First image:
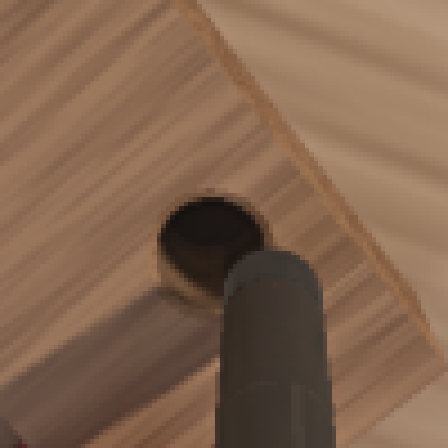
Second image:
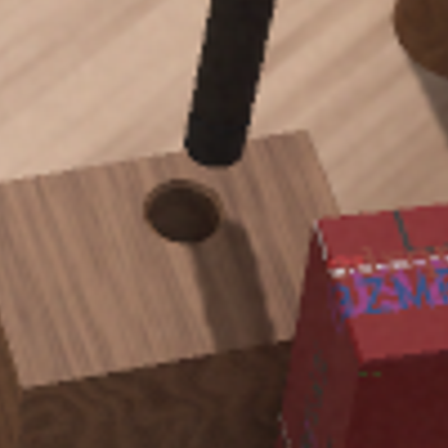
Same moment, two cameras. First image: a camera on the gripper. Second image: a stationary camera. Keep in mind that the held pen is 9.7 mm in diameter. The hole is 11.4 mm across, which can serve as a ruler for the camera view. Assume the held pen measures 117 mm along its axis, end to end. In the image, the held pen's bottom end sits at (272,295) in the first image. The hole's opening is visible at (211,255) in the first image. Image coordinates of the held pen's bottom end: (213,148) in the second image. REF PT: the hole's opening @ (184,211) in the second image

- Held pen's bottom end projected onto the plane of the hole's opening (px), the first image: (269,273)
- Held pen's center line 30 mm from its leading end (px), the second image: (237,29)
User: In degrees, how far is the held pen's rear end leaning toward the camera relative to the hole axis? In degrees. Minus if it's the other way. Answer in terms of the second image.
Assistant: 2
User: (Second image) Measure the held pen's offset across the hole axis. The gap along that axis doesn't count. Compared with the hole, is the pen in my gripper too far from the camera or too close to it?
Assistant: It's too far from the camera.
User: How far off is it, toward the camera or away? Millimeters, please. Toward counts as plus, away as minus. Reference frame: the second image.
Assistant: -5.2 mm
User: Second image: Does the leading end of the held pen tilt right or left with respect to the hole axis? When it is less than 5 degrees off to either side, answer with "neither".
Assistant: neither
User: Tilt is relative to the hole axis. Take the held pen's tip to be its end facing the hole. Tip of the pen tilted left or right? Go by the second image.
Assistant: Left
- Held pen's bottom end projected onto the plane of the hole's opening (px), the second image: (208,189)
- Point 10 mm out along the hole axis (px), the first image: (211,276)
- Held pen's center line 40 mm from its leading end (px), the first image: (274,426)
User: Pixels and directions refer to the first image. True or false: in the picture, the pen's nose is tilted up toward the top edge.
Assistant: True
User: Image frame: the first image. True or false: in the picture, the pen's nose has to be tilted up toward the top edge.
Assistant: False
